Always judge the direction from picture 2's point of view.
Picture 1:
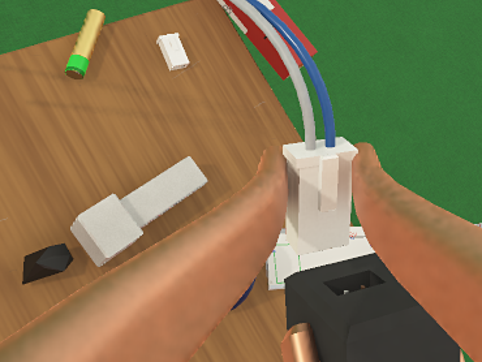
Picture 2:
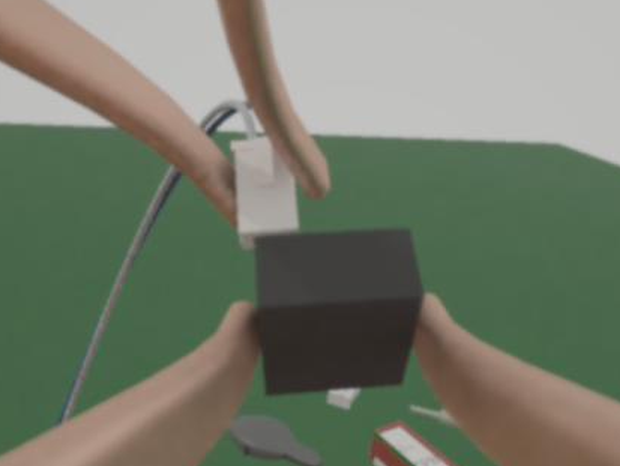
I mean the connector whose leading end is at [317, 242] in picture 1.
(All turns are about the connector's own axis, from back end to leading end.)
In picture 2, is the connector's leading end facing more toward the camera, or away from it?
toward
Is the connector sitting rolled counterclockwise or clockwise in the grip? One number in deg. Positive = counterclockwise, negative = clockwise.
-23
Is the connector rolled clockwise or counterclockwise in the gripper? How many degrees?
clockwise, 23°
